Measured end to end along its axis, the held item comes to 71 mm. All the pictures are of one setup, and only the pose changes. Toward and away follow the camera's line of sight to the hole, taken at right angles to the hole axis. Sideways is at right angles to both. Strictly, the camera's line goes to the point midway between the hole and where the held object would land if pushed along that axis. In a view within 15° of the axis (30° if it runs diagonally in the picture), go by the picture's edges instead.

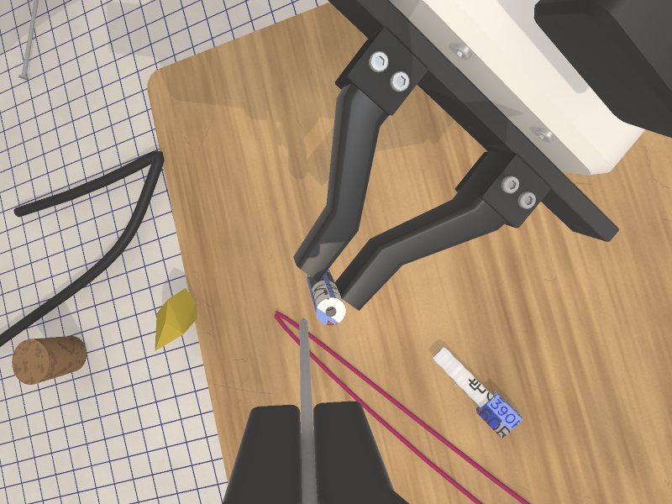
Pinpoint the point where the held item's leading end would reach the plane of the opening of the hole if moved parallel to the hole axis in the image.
[303, 317]

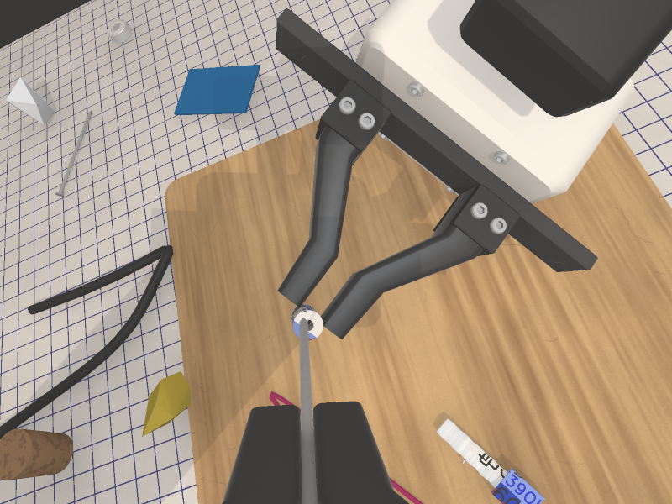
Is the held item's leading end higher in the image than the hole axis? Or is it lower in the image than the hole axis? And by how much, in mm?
Higher, 2.2 mm
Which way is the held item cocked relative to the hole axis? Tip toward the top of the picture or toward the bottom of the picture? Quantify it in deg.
Up, 19°
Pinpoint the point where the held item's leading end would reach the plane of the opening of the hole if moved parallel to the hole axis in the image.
[303, 317]

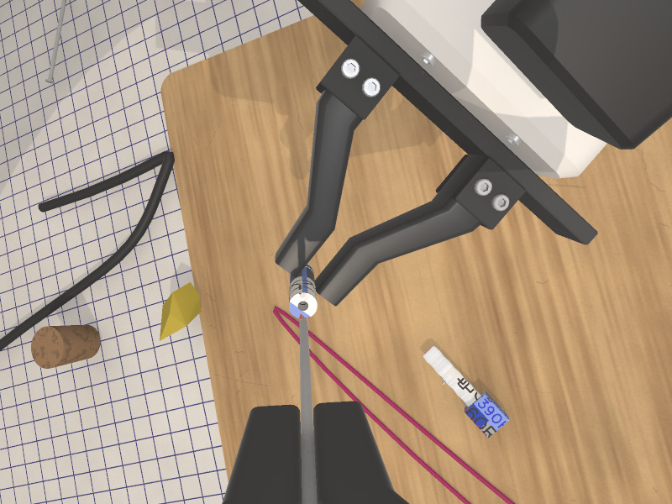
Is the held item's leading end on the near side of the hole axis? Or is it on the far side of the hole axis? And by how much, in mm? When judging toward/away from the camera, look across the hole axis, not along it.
0.0 mm
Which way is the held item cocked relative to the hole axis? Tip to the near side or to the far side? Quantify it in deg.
0°
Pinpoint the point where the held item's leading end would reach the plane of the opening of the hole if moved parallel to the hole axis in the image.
[303, 305]

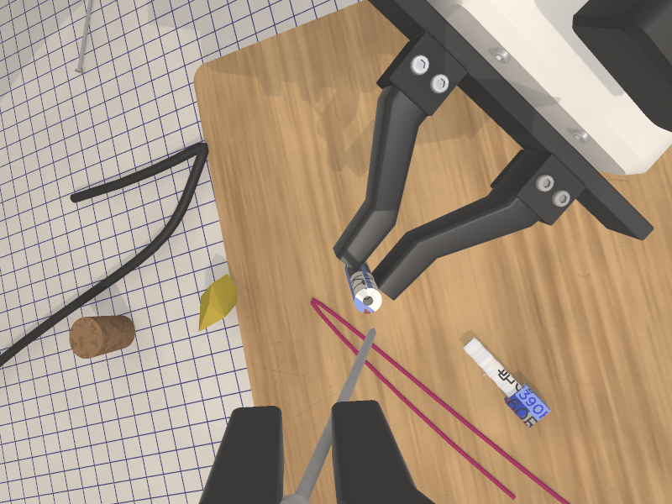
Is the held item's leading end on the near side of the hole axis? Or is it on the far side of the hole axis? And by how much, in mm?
Far side, 3.1 mm
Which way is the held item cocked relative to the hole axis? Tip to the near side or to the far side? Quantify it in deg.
Far side, 11°
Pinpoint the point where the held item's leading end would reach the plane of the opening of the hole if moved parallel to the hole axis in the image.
[368, 310]

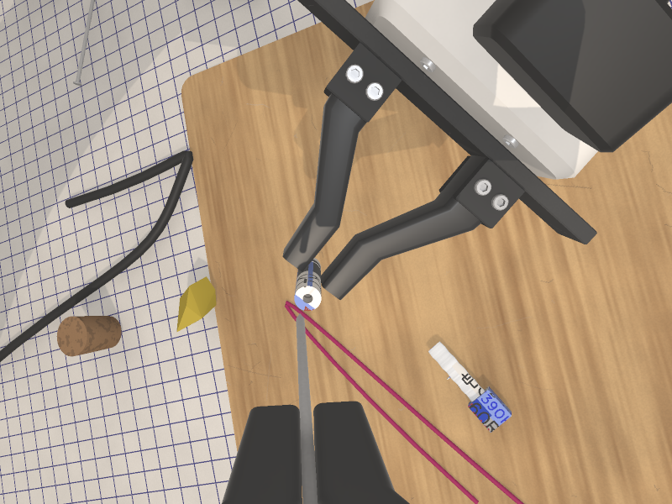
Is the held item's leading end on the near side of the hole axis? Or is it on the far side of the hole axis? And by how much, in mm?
Near side, 2.0 mm
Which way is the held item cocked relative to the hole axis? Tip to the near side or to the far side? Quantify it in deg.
Near side, 1°
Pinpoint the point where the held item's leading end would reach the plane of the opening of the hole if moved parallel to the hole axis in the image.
[301, 292]

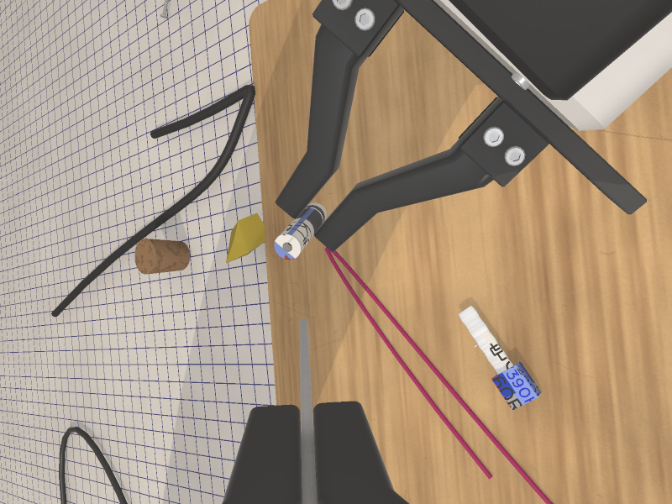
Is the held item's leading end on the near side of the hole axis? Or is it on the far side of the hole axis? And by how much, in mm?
Far side, 6.4 mm
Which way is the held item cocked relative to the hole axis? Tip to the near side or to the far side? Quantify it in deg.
Far side, 17°
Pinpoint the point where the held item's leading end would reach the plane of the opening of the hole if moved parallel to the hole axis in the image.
[319, 290]

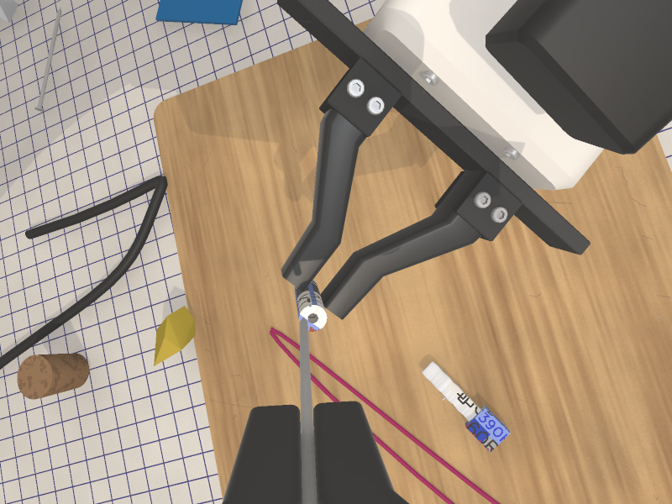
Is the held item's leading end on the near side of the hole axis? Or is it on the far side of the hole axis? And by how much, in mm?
Near side, 4.2 mm
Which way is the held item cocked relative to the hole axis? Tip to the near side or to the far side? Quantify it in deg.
Near side, 3°
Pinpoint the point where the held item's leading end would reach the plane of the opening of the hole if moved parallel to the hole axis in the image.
[301, 307]
